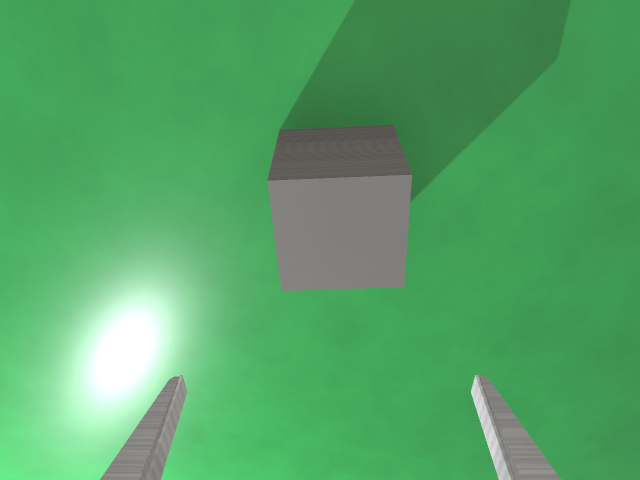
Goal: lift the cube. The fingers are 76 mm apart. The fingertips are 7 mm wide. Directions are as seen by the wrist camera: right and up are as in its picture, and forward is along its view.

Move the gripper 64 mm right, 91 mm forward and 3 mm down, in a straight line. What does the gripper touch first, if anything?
Nothing
